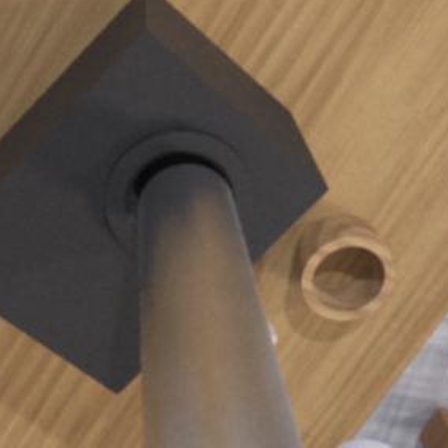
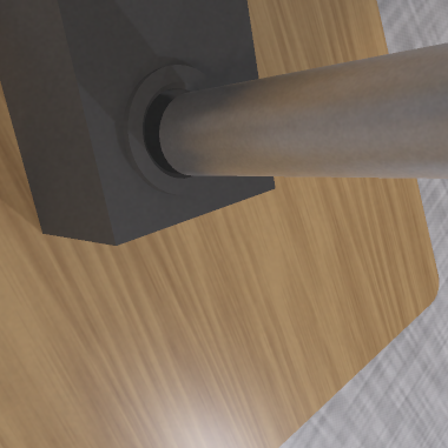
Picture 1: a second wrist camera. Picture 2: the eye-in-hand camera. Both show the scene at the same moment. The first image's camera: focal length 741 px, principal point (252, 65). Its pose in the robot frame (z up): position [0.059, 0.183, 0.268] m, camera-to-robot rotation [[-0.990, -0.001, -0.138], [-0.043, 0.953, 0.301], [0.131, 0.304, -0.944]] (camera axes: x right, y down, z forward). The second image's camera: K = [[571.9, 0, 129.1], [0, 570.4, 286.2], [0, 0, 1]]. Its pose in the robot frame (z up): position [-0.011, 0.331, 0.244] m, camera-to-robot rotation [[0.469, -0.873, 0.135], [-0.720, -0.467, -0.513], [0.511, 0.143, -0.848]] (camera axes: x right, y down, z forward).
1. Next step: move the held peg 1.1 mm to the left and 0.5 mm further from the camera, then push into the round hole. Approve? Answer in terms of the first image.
Yes. It's already straight, so go ahead.
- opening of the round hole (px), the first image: (180, 200)
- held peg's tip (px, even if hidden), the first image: (185, 203)
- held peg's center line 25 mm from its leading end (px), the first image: (194, 264)
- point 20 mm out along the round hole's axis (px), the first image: (183, 247)
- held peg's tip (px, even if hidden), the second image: (188, 134)
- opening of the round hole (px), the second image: (182, 131)
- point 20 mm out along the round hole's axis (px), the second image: (232, 123)
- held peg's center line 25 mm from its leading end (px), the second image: (255, 129)
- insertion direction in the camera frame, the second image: [-0.51, -0.14, 0.85]
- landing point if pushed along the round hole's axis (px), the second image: (181, 135)
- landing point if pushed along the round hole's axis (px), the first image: (184, 197)
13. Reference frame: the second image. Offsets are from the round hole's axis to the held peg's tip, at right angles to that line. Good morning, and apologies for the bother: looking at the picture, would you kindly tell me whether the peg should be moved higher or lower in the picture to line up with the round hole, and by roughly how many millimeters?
Higher, by 1.2 mm
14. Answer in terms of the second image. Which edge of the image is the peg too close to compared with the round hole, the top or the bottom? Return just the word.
bottom
